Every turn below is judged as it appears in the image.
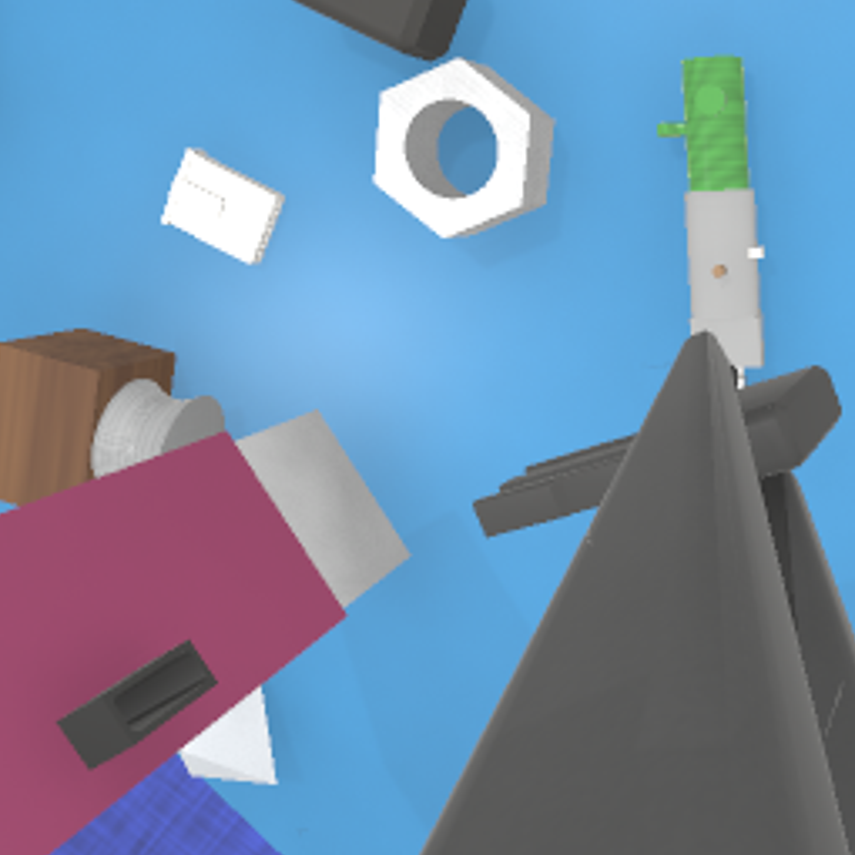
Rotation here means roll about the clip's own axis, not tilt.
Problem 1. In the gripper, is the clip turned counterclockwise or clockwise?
Clockwise
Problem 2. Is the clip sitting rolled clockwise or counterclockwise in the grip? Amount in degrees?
16.7° clockwise
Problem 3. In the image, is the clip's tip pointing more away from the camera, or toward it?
Away
